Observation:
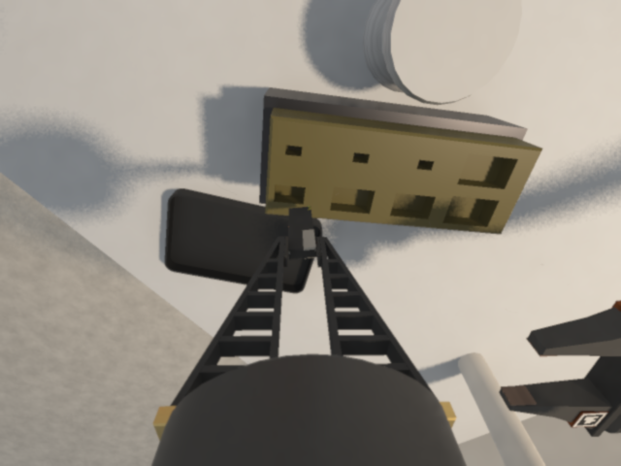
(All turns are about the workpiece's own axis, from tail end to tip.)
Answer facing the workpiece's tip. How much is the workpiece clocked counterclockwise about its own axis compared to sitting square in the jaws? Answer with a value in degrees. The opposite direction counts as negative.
-7
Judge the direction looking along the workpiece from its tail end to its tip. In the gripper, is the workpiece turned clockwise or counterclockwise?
Counterclockwise
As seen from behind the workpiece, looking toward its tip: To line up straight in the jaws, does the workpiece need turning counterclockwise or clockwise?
Clockwise
